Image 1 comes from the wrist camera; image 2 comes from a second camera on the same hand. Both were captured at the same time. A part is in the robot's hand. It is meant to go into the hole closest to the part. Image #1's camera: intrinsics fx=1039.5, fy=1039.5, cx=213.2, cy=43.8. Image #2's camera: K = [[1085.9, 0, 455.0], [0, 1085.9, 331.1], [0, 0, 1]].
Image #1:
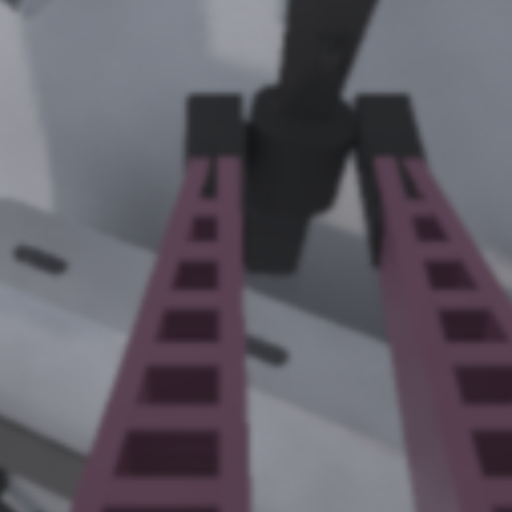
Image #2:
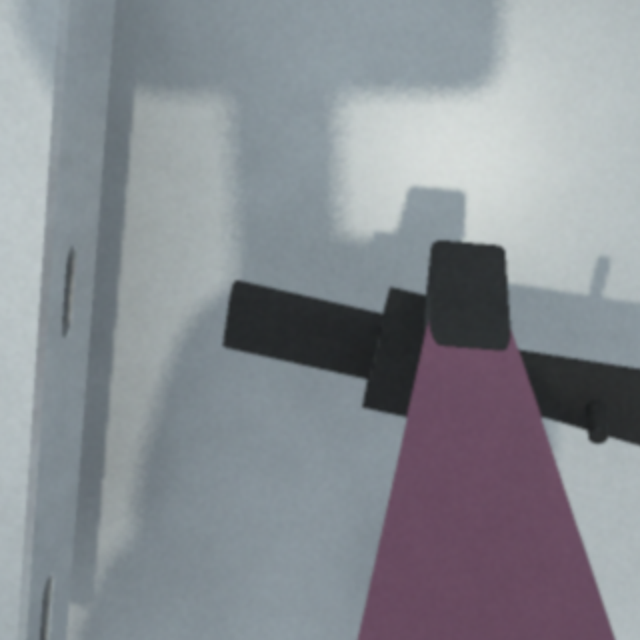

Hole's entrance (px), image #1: (256, 347)
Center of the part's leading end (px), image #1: (265, 267)
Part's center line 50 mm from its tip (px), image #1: (329, 9)
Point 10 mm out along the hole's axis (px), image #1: (261, 306)
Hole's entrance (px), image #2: (69, 292)
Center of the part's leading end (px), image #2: (228, 313)
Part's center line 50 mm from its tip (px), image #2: (618, 402)
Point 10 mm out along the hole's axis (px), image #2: (153, 303)
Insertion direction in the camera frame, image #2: [-0.99, -0.13, -0.08]
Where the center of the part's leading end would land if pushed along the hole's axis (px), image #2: (69, 292)
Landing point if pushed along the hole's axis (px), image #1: (256, 347)
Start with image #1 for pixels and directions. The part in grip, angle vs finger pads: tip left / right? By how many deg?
Left, 7.9°
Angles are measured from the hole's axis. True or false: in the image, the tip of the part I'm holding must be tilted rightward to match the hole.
True
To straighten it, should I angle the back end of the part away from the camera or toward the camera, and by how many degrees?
Away from the camera, 1.8 degrees
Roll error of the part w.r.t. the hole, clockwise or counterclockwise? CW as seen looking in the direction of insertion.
Counterclockwise
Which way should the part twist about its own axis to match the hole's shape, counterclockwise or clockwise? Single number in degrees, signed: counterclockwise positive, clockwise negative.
-25.3
